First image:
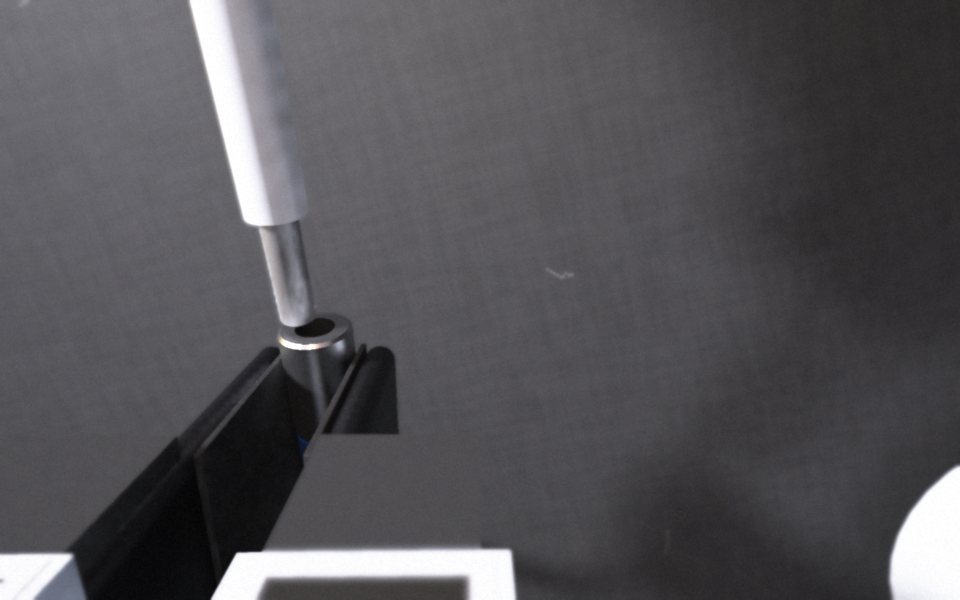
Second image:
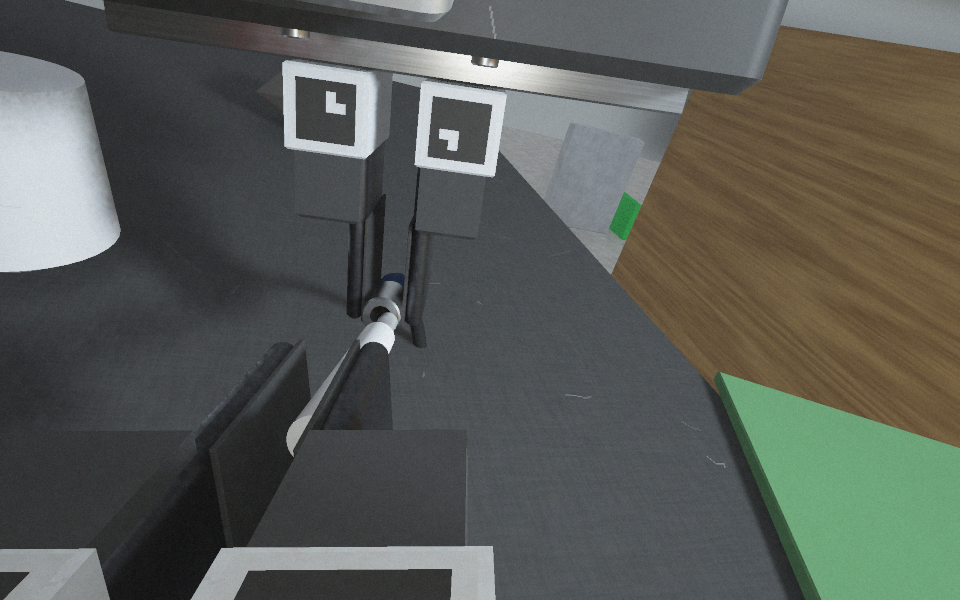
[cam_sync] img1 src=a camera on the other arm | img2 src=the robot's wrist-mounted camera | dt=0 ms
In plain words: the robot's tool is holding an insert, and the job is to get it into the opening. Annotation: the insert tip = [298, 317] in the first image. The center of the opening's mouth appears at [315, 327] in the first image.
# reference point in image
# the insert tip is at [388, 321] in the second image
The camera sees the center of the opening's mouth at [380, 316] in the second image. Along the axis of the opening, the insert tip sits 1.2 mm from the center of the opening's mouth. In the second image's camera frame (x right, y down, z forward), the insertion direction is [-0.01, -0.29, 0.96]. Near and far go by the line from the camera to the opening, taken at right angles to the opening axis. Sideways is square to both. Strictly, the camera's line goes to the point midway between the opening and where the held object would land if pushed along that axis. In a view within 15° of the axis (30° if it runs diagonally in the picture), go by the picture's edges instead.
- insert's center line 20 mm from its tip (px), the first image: [265, 161]
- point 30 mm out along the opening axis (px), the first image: [272, 69]
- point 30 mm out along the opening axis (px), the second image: [353, 369]
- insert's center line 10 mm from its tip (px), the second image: [381, 332]
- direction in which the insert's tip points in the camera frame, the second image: [-0.02, -0.21, 0.98]
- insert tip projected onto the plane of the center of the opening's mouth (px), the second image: [389, 319]
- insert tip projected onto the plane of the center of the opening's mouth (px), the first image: [300, 325]
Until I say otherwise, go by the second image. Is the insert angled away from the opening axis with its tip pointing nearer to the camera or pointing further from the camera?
further
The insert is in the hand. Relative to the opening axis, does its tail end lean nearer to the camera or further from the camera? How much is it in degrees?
4.9 degrees nearer
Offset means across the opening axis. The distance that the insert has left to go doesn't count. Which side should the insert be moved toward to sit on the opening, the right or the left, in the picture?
left
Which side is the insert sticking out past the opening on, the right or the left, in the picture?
right
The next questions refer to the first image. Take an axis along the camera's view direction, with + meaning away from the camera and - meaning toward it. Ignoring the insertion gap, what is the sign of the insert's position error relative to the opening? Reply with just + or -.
+
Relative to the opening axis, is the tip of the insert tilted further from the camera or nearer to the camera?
further
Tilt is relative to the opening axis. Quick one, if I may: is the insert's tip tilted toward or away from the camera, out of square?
Away
